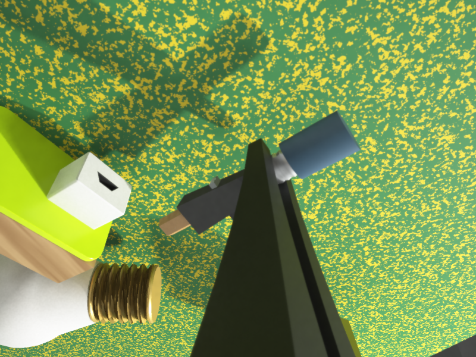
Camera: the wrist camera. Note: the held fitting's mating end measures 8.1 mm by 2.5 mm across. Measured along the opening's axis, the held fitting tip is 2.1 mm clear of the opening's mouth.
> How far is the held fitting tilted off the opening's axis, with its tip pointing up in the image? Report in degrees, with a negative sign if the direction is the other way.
-3
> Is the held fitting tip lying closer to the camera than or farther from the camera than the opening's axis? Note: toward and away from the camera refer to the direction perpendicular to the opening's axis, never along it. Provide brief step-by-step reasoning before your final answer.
Tip at (164, 229), opening at (107, 183)
Gap along the axis ≈ 2.1 mm
Pushed straight in, it lands at (160, 231)
Its miss has a component of 24.6 px farther from the camera
Scale that way ≈ 1.8 px/mm
Offset = 24.6 / 1.8 = 13.7 mm
=> farther
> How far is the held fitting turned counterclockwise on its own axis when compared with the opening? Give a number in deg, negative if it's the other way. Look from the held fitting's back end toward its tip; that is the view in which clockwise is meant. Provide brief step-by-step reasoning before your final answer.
Across its tip, its midline runs from (157, 221) to (170, 236)
Matched to the opening, that would run from (156, 224) to (171, 234)
So it's rolled about 20° clockwise
=> -20
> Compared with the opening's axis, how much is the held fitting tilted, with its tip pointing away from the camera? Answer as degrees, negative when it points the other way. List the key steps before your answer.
Tip at (164, 229)
50 mm back along its center line: (274, 170)
If it were straight, that would be at (279, 176)
The difference has a component of 1.9 px closer to the camera
At about 0.94 px/mm, that's 1.9 / 0.94 = 2.0 mm
Its back end leans asin(2.0 / 50) = 2° that way, so its tip points farther from the camera
=> 2
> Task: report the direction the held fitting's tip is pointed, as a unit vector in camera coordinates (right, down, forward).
[-0.79, 0.44, 0.43]
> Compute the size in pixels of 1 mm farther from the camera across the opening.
2.0
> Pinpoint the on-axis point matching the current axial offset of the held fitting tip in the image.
(111, 180)
